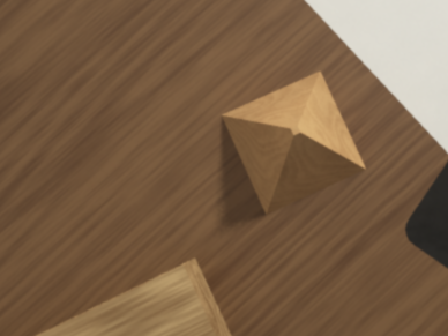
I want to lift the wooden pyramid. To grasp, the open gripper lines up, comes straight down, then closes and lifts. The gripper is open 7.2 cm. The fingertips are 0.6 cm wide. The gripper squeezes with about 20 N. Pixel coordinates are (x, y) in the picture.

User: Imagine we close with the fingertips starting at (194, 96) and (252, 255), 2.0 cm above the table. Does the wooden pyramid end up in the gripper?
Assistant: No.
